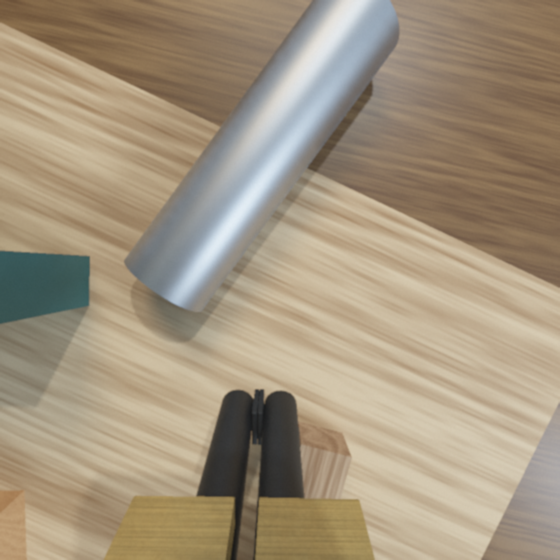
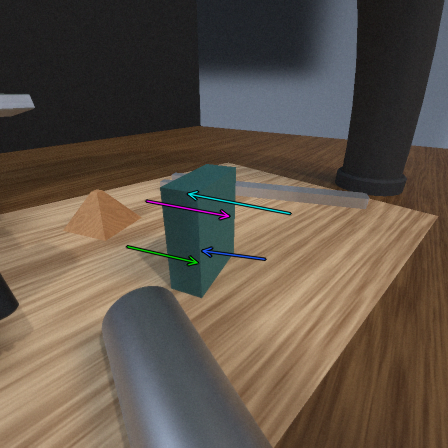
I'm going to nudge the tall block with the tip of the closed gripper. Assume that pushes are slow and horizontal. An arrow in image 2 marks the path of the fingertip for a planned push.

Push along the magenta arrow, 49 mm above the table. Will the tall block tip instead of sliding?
Yes
